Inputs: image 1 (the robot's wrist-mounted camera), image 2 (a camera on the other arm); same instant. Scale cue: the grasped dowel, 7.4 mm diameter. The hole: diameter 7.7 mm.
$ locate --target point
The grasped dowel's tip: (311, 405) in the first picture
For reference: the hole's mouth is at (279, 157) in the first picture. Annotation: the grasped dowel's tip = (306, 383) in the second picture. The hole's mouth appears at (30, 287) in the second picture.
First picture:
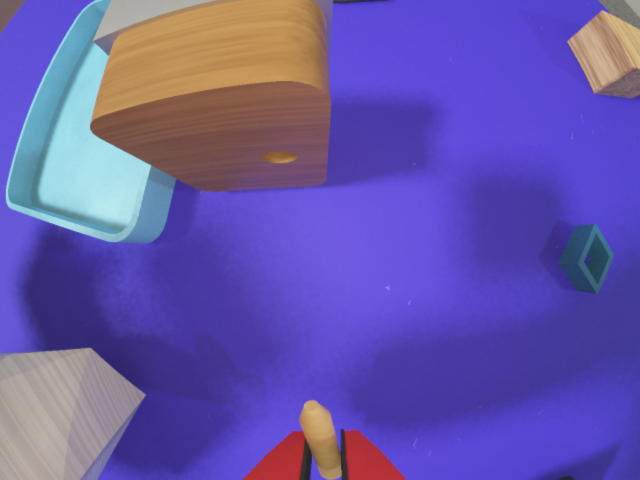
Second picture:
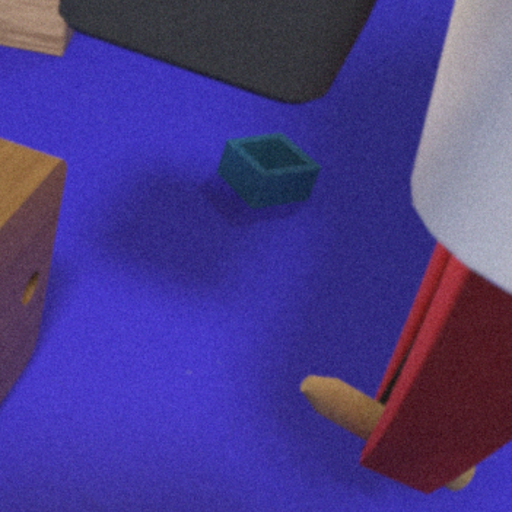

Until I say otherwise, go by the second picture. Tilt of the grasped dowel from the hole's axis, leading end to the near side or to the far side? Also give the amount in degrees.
Near side, 19°
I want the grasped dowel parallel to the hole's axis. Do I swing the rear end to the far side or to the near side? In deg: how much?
Near side, 19°
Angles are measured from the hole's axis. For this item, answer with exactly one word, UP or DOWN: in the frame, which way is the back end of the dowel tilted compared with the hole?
DOWN
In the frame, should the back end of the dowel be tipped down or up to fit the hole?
up
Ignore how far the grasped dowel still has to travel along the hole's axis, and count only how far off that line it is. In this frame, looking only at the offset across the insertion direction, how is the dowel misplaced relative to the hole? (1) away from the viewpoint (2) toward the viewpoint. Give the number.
1
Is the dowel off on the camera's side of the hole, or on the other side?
the other side
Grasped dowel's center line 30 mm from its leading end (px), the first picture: (330, 466)
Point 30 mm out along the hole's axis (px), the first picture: (282, 300)
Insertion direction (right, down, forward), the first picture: [-0.03, -1.00, 0.04]
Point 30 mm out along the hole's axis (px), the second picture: (170, 345)
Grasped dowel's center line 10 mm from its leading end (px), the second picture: (353, 411)
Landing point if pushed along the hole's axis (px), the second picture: (40, 275)
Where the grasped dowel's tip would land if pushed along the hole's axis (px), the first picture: (301, 156)
